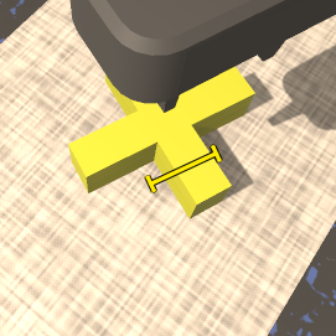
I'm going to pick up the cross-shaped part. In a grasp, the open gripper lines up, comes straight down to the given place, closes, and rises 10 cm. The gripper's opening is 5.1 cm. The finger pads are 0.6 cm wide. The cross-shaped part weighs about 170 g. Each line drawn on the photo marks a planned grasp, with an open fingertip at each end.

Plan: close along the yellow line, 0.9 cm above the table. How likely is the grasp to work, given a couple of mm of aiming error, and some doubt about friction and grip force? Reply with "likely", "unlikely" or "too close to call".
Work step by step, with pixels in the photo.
Open fingertips: (150, 183) and (216, 153)
Way in: clear.
The fingers overlap it by 2.3 cm from their tips.
Width at the pads: 2.5 cm
Once gripped, the pads press on it head-on.
Weight: about 170 g
Center of mass: (162, 128), 3.0 cm horizontally from the middle of where it's gripped
The pads can hold that.
Answer: likely
